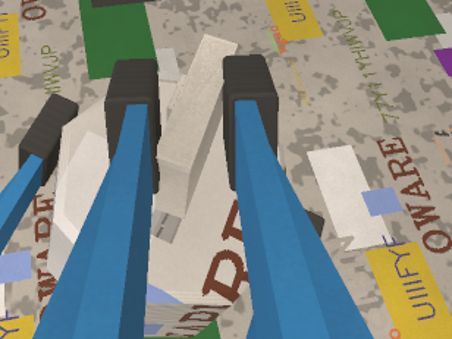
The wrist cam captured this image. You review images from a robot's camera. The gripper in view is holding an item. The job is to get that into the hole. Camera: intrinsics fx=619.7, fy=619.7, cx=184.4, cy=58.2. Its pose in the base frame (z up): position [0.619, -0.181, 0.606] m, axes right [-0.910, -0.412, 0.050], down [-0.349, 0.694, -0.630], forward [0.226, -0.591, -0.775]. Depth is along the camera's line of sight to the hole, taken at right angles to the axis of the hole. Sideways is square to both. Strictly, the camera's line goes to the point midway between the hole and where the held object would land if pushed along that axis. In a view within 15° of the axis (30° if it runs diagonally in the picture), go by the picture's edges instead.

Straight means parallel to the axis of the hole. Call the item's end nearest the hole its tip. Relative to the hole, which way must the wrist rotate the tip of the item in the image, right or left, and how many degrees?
Left, 9 degrees

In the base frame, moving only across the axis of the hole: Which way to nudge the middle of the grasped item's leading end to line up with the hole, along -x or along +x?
-x

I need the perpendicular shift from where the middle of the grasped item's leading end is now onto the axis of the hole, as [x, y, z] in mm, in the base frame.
[-1.0, -3.3, -0.2]

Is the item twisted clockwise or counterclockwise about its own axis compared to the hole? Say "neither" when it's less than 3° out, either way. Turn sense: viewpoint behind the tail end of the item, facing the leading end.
neither

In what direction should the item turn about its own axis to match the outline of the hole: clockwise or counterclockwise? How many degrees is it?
Clockwise, 2°

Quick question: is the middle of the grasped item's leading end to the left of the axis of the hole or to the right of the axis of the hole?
Left

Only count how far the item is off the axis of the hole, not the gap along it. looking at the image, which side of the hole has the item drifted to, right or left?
left

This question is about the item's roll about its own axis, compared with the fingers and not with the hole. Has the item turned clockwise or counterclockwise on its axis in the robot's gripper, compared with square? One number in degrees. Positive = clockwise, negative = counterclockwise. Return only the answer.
21

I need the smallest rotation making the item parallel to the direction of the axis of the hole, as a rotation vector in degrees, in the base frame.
[4, -9, 1]

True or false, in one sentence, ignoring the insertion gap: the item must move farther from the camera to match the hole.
True, it must move farther from the camera.

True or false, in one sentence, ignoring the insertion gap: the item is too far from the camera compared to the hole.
False, it is not too far from the camera.
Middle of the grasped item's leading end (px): (190, 158)
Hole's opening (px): (179, 188)
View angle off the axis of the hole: 26°
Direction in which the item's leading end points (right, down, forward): [-0.04, 0.58, 0.82]
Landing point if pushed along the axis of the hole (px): (170, 196)
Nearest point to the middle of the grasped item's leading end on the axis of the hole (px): (200, 149)
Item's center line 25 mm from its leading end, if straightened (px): (220, 103)
